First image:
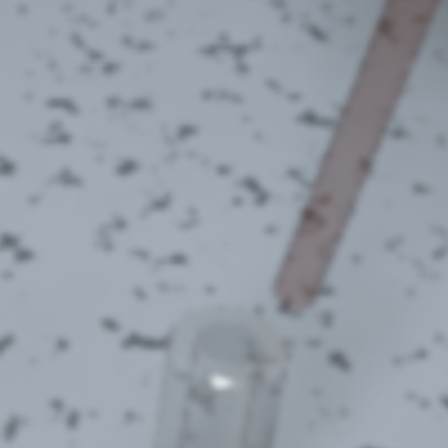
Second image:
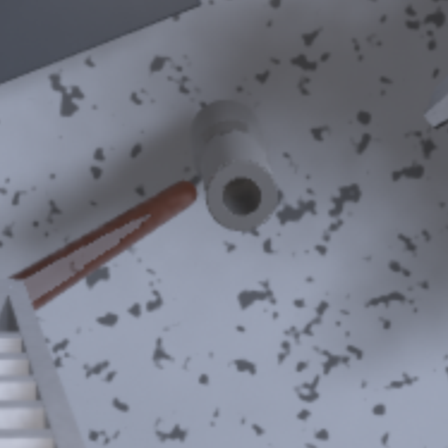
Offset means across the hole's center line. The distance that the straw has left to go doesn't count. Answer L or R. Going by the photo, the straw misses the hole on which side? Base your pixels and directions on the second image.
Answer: L
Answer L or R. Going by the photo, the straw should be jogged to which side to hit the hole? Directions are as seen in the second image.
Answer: R
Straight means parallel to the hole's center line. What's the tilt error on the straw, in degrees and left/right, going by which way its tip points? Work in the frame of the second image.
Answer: 12° right
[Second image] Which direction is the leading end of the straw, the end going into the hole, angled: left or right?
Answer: right
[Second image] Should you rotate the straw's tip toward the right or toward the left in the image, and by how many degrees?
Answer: Toward the left, 12°
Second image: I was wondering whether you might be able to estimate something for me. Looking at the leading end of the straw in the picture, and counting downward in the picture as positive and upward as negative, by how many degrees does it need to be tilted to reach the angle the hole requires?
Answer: -4°
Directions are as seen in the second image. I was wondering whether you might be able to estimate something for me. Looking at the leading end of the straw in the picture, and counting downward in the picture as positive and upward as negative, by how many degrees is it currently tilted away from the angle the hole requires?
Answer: +4°
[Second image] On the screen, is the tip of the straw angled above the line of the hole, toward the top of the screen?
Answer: No
